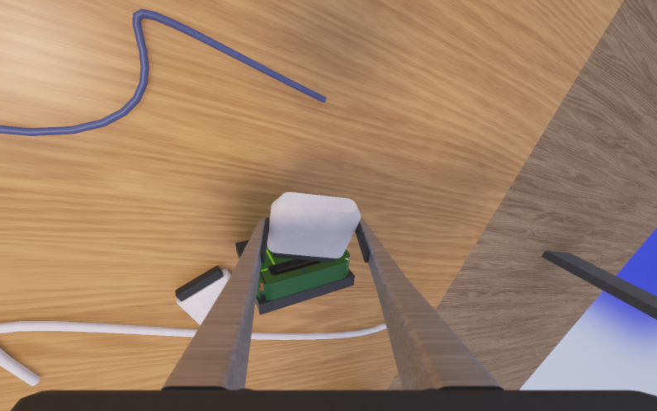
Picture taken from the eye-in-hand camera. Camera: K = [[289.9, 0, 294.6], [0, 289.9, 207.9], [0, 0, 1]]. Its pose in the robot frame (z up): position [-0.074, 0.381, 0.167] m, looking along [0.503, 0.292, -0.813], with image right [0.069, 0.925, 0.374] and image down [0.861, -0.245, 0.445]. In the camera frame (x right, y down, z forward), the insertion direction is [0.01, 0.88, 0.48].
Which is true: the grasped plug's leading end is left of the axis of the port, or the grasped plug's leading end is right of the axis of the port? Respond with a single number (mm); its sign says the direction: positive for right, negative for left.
+2.7
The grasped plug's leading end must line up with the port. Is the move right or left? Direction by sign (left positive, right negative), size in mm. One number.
+2.7
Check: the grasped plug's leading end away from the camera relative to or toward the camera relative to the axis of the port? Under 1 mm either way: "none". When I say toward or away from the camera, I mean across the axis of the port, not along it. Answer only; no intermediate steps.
toward
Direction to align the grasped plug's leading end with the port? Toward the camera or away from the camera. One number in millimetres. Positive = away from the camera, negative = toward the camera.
+5.0
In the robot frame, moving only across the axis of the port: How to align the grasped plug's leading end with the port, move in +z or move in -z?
-z
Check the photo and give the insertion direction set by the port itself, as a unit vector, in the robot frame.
[1.00, -0.07, 0.00]
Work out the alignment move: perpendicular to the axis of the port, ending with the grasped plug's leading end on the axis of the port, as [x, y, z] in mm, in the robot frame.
[0.0, -0.5, -5.7]
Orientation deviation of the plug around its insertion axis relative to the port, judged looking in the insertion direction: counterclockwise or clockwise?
clockwise
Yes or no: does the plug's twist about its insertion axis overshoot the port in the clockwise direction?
Yes
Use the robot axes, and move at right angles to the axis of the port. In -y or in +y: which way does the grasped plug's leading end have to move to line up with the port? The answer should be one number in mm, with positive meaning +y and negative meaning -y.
-0.5
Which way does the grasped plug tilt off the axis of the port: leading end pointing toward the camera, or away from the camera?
away
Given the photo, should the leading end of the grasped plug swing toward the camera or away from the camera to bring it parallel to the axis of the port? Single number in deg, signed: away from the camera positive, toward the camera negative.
-21
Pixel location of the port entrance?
[298, 263]
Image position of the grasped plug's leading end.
[303, 254]
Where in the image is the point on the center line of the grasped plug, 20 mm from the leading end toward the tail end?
[310, 232]
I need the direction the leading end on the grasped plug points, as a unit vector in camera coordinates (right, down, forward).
[-0.13, 0.64, 0.76]
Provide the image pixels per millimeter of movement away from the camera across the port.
1.2
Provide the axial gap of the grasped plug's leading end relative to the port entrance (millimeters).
10.4 mm
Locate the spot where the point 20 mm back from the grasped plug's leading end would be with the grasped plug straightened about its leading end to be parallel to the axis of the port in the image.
[304, 221]
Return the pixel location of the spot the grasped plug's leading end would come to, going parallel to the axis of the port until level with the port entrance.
[303, 269]
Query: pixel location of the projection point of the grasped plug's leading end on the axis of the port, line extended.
[298, 248]
